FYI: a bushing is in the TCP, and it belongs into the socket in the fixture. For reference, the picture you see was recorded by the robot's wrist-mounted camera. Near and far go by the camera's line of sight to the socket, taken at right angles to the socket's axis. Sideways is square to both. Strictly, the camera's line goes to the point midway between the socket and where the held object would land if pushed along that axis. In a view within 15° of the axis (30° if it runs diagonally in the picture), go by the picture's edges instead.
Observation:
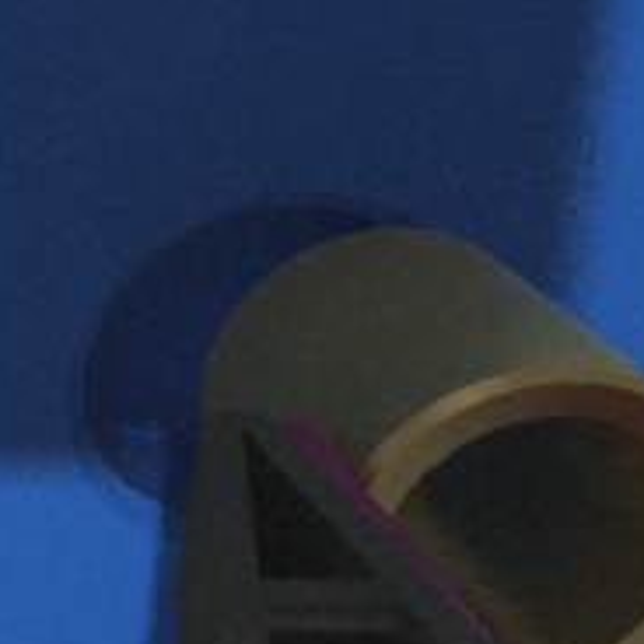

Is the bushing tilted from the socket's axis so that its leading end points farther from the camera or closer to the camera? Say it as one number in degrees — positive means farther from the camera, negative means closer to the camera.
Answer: 5

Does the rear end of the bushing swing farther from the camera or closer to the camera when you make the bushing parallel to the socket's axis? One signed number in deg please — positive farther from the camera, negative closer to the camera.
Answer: 5

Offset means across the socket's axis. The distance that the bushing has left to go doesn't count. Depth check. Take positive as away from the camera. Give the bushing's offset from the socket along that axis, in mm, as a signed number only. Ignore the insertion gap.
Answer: -2
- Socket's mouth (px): (272, 380)
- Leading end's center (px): (369, 383)
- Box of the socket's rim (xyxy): [91, 215, 456, 529]
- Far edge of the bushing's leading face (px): (457, 492)

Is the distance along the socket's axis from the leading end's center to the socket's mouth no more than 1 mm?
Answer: No
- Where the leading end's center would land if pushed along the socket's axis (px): (314, 321)
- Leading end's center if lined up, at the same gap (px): (323, 445)
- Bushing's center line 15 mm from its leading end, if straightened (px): (468, 497)
